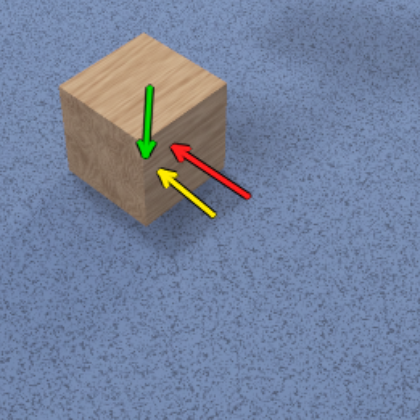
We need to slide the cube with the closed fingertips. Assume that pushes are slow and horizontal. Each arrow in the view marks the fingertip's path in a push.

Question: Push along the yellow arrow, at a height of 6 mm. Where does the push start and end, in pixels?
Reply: From [213, 215] to [160, 171]

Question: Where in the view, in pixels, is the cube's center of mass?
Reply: [144, 128]

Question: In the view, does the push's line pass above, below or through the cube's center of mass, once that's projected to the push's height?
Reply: Through it

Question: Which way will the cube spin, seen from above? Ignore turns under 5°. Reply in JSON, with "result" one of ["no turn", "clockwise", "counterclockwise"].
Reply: {"result": "no turn"}
